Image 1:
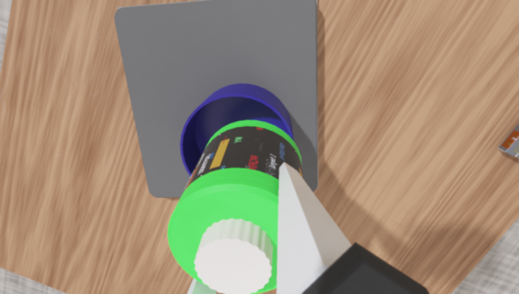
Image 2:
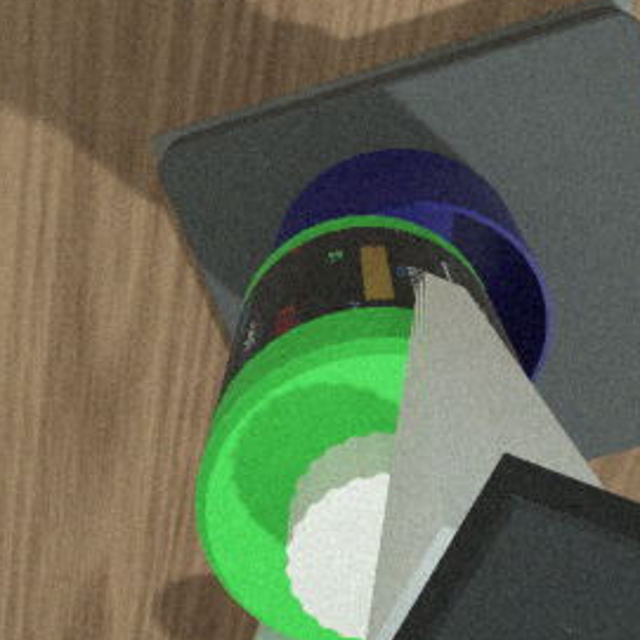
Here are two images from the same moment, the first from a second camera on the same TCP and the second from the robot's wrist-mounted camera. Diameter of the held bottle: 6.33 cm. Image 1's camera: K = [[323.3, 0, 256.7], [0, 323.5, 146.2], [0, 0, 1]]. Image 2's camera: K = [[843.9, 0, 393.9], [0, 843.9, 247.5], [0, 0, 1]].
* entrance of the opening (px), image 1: (236, 151)
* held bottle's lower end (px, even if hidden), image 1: (252, 164)
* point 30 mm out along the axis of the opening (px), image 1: (230, 169)
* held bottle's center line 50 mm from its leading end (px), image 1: (243, 213)
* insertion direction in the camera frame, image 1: [0.07, -0.34, 0.94]
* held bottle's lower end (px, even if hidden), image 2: (366, 333)
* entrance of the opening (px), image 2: (410, 335)
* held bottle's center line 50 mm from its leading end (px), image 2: (376, 438)
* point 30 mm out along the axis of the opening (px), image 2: (423, 402)
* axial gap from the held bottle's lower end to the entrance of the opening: 5.7 mm
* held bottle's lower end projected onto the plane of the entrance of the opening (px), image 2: (365, 322)
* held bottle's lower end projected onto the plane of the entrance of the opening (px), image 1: (253, 161)
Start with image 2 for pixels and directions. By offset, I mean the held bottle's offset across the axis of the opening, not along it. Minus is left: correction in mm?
11.2 mm
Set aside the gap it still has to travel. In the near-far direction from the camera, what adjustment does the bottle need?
Move it farther from the camera.
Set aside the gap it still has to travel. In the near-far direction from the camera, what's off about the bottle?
It's too near the camera.
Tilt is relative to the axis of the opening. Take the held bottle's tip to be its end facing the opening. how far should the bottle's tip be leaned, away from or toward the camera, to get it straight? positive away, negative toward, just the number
-6°
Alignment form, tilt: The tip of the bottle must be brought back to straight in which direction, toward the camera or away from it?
The tip must be brought back 6° toward the camera.
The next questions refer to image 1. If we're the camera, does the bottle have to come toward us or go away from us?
toward us
